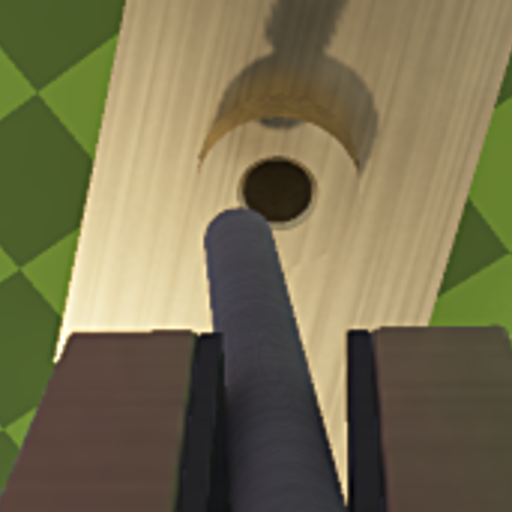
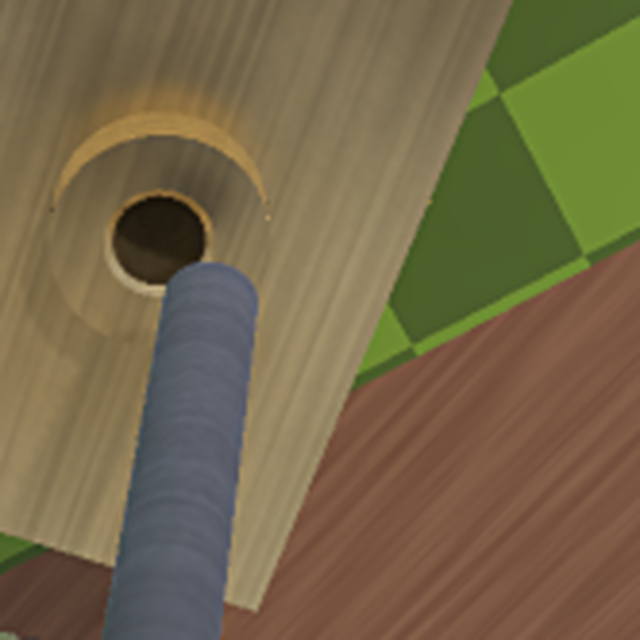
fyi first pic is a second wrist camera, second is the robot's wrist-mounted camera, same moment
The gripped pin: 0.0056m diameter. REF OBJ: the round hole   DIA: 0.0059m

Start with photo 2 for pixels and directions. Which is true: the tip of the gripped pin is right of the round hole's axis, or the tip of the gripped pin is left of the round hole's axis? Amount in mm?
Right, 2.9 mm
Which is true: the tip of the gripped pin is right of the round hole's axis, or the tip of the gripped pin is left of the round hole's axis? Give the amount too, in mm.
Right, 2.9 mm
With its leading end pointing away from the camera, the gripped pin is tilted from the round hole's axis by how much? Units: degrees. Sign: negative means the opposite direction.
-11
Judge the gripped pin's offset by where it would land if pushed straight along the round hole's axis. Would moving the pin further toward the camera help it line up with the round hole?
Yes
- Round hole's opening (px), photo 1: (277, 194)
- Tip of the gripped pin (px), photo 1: (238, 241)
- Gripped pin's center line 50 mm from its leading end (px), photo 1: (279, 462)
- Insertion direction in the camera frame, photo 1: [0.09, -0.44, 0.89]
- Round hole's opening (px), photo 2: (159, 243)
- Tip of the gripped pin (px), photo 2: (210, 303)
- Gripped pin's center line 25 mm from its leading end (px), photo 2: (172, 558)
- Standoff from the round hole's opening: 9.9 mm
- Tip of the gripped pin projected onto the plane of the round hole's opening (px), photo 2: (206, 250)
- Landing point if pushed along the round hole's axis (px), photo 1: (242, 192)
